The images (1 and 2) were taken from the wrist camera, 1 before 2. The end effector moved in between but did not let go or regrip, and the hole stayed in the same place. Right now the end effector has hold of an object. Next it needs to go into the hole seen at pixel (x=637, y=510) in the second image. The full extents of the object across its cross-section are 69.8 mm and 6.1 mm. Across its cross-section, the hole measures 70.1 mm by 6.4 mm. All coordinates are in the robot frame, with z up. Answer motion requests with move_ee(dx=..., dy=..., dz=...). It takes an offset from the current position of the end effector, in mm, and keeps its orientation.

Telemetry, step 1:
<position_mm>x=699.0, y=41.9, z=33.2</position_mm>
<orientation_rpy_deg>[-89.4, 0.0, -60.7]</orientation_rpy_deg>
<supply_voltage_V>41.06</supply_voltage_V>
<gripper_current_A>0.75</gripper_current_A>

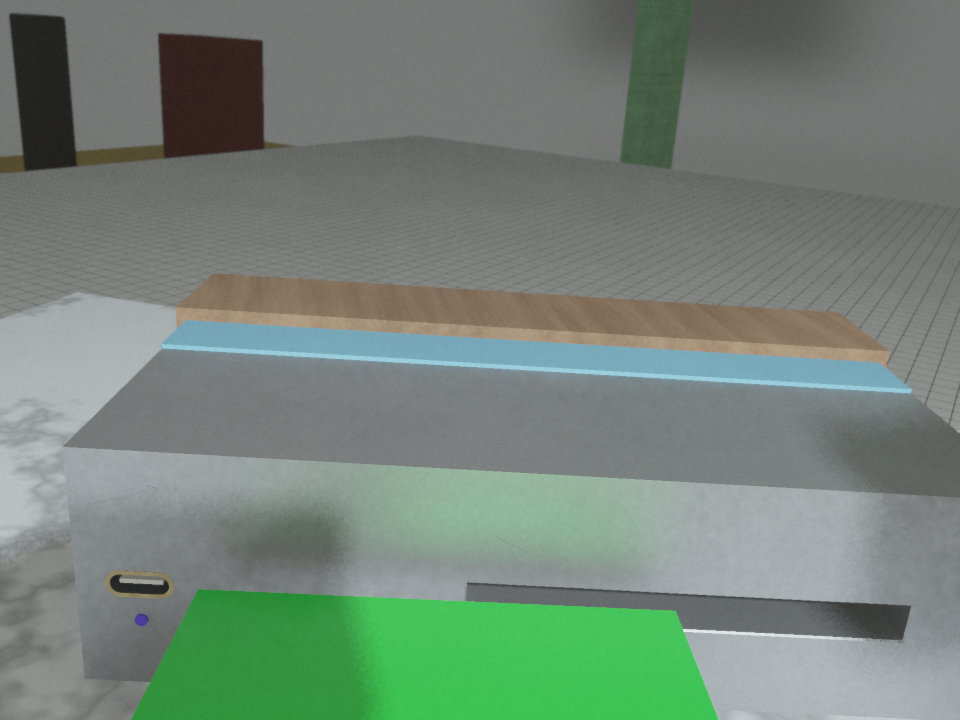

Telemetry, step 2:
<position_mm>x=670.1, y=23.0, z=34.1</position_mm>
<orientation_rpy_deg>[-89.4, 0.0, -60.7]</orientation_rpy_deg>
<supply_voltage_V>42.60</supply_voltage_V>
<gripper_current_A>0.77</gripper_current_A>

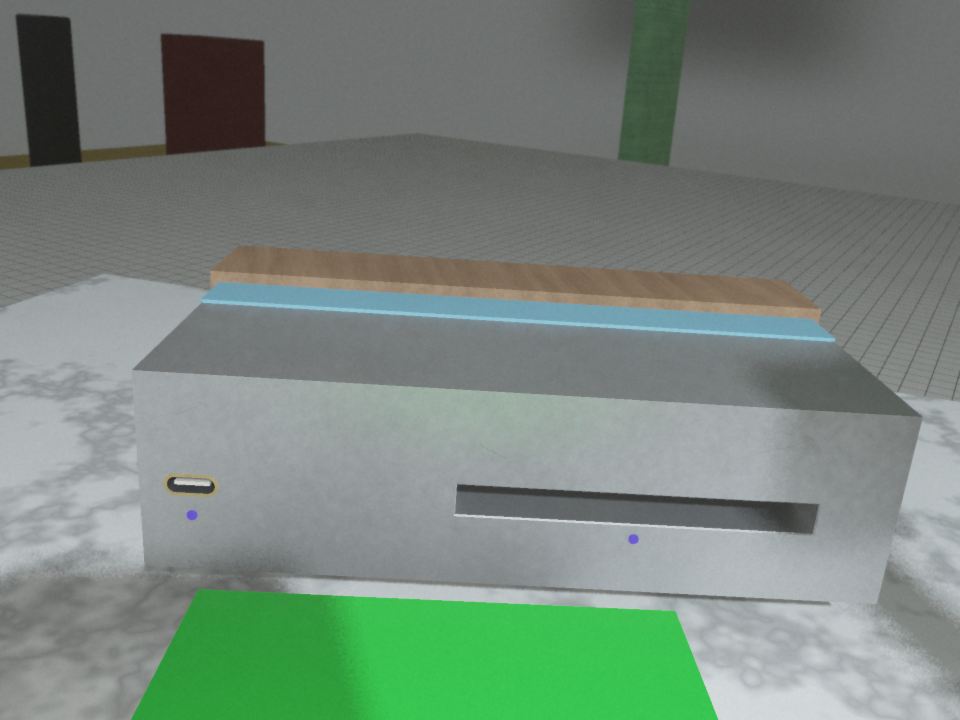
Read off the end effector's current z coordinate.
34.1 mm
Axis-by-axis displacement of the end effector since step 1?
x=-28.9, y=-18.9, z=0.9
